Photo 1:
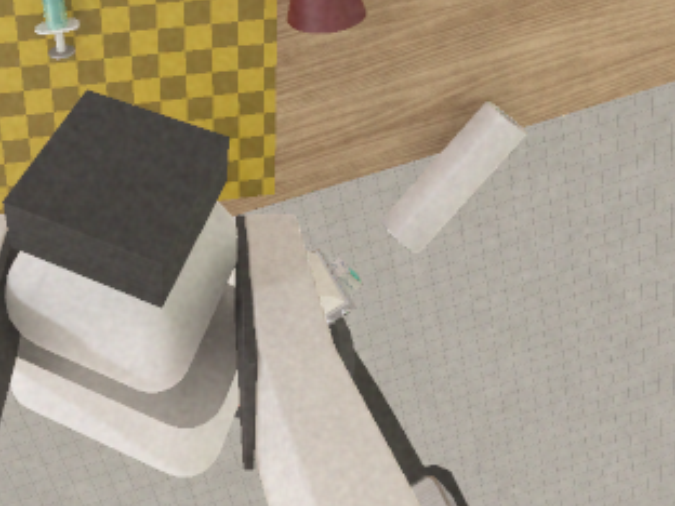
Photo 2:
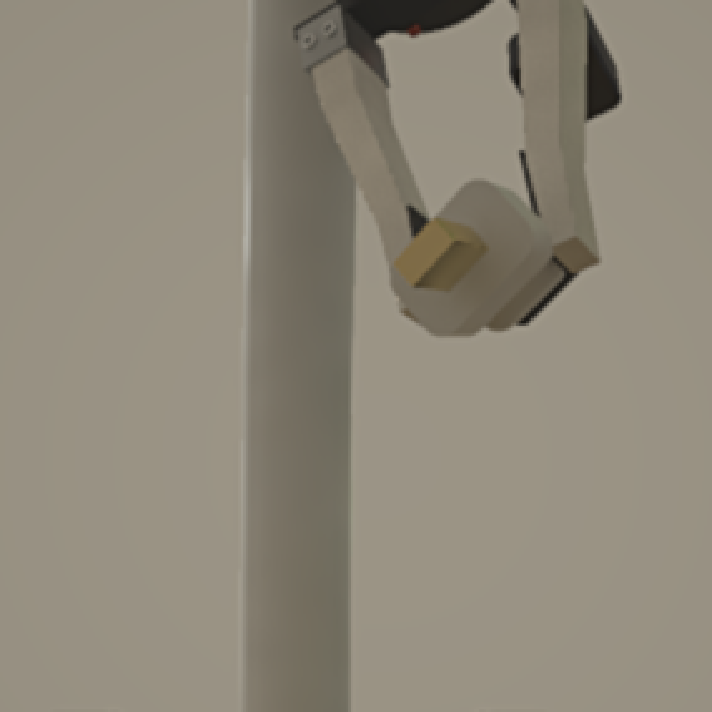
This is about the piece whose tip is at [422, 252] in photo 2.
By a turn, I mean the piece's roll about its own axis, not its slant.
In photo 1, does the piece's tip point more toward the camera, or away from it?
Away
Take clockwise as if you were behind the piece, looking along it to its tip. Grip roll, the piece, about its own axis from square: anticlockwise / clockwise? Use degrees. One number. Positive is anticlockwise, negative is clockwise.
-23
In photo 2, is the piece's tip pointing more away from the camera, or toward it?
Toward
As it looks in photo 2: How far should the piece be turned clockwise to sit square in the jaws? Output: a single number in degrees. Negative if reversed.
23
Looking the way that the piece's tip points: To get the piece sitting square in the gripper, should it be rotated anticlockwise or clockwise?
Anticlockwise
